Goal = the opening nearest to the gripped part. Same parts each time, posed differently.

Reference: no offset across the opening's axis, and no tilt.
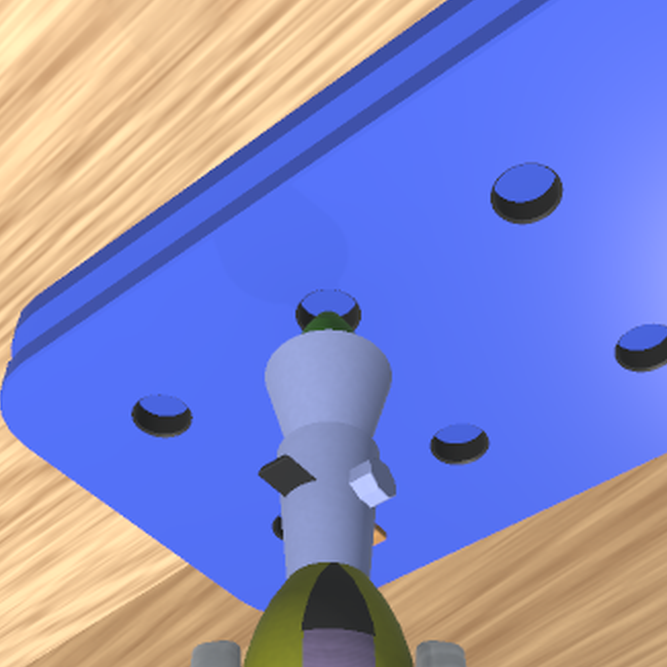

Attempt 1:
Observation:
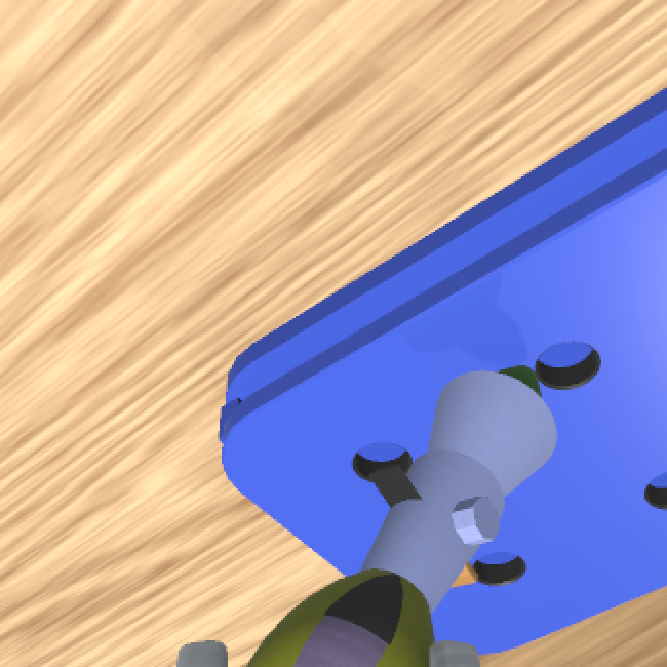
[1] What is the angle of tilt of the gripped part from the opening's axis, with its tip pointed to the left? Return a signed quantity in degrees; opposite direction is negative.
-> -23
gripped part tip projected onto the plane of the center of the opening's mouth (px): (522, 366)
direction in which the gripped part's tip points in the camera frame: [0.43, -0.64, 0.64]
